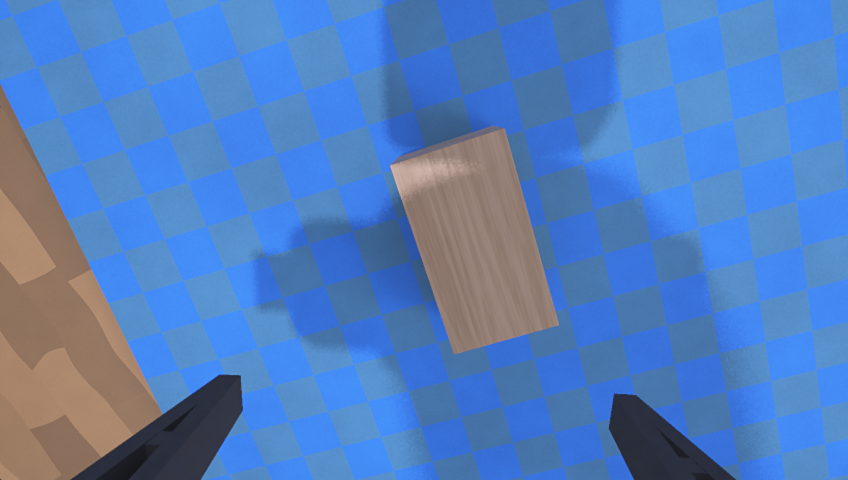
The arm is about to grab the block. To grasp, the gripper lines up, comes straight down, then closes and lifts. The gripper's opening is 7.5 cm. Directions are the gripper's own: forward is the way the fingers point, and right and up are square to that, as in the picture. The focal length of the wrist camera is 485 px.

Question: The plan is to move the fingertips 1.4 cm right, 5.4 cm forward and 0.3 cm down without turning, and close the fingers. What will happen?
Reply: It's held firmly, and lifts cleanly.

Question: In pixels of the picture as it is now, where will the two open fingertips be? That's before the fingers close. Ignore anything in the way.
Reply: [354, 307] and [594, 318]

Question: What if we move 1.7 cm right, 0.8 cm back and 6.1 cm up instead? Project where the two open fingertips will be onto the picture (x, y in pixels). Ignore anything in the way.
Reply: [306, 77] and [790, 95]

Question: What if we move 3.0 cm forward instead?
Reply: [285, 330] and [571, 343]

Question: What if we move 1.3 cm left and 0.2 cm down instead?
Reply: [178, 399] and [543, 417]

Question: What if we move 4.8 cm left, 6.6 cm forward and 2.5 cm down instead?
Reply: [184, 343] and [398, 354]
